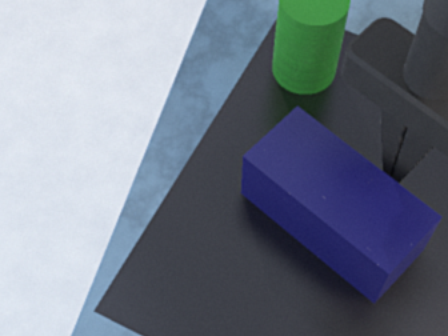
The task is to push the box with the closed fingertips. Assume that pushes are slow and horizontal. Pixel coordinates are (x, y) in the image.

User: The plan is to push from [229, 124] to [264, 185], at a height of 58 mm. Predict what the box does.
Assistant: It slides, and turns counterclockwise by about 15° (seen from above).
